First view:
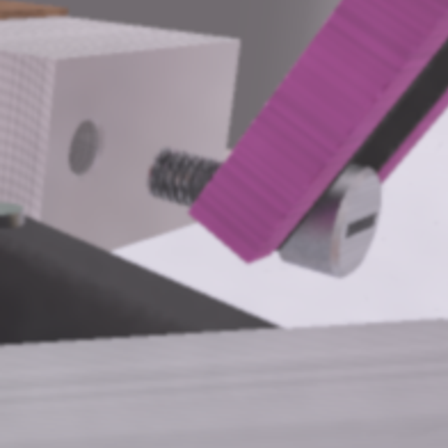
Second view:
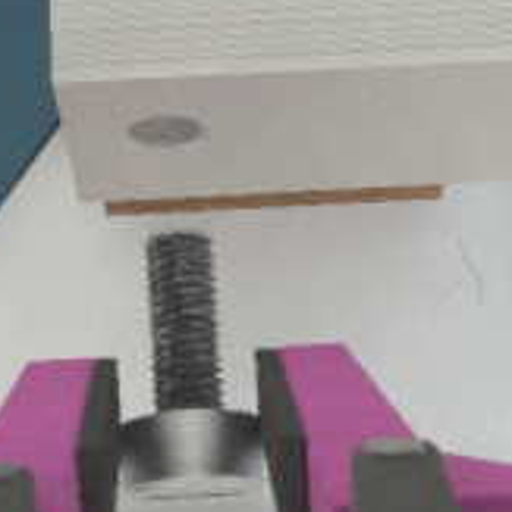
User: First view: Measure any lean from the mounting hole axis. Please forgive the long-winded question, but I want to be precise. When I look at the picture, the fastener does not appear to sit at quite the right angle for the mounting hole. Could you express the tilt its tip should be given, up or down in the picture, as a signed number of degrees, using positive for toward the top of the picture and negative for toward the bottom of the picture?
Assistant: -2°
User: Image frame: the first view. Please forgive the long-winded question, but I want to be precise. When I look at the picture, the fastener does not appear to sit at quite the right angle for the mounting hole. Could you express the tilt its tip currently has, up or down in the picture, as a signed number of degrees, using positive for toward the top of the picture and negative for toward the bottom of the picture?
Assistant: +2°
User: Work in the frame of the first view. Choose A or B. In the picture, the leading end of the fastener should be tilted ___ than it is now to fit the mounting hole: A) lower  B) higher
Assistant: A
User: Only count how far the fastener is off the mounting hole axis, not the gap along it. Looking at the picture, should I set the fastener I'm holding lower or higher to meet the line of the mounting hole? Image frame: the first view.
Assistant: higher
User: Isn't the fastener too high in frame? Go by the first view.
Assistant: No
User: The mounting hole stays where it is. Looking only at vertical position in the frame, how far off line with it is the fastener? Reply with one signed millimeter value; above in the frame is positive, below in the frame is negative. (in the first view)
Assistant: -1 mm
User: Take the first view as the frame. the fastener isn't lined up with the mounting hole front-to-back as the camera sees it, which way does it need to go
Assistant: forward, toward the camera
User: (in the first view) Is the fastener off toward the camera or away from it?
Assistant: away
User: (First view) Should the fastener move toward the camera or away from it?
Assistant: toward
